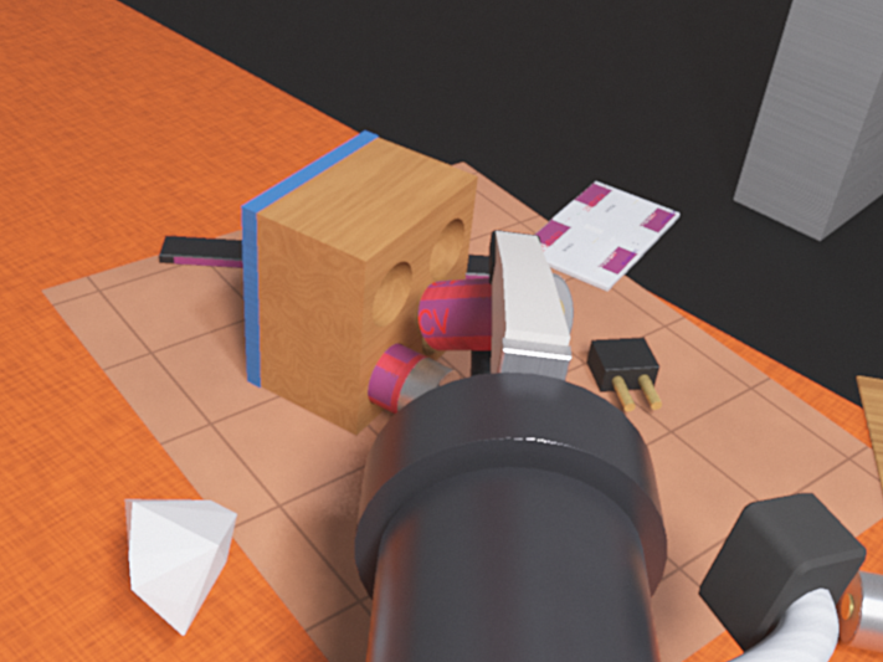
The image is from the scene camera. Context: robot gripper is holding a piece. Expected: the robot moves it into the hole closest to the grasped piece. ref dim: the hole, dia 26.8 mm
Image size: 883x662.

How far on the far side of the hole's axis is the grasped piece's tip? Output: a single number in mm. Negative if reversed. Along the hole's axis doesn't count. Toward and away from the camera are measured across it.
-0.3

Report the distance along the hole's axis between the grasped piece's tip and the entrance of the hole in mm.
21.5 mm

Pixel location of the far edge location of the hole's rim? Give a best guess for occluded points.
[406, 300]

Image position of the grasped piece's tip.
[440, 316]

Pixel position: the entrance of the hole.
[392, 294]

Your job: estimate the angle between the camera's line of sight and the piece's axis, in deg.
51

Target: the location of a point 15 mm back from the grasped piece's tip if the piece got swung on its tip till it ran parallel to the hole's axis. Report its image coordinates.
[474, 331]

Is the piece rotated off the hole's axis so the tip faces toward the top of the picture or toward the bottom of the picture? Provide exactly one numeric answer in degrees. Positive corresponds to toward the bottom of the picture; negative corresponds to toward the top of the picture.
21

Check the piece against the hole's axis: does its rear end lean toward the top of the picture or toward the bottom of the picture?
Up

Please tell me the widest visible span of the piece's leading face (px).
70

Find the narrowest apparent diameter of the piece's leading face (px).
43

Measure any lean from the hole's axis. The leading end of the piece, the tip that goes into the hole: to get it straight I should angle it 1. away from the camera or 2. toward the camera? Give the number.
2

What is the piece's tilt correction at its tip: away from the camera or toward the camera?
The tip needs 19° toward the camera.

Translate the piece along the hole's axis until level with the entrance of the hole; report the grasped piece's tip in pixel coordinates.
[392, 294]

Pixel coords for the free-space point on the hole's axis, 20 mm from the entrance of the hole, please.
[437, 314]

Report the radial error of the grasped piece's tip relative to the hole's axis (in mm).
0.4
